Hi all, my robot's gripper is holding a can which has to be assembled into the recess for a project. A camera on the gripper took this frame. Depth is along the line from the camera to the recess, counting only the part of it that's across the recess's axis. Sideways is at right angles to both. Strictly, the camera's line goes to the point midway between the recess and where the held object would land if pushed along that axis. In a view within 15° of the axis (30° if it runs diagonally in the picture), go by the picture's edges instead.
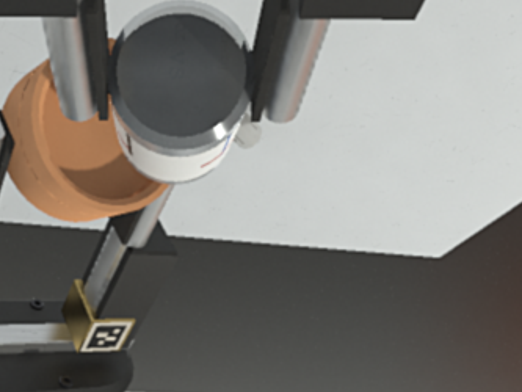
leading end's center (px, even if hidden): (174, 127)
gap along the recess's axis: 7.8 mm
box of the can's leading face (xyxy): [125, 77, 223, 177]
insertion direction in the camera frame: [-0.51, -0.04, 0.86]
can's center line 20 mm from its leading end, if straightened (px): (222, 108)
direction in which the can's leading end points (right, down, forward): [0.01, -0.05, 1.00]
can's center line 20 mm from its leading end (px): (177, 105)
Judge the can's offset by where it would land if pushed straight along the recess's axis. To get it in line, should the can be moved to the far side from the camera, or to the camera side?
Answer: To the camera side, 12.1 mm.
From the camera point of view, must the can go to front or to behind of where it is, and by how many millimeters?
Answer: To front, 12.1 mm
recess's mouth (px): (112, 125)
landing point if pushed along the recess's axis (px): (158, 134)
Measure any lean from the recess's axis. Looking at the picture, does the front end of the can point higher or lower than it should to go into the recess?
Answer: lower
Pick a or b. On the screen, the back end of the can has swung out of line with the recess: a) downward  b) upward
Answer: b
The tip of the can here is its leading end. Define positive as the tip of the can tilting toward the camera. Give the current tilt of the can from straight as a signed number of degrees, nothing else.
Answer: -29
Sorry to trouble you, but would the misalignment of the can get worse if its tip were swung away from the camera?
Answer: Yes
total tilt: 32°
